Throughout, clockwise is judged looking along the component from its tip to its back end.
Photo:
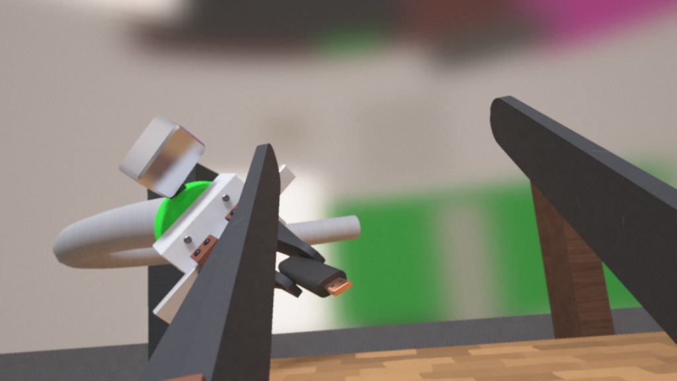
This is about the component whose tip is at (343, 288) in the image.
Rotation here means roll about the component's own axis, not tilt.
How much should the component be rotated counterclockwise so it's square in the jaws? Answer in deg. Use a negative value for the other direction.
26
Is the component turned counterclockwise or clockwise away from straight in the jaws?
clockwise
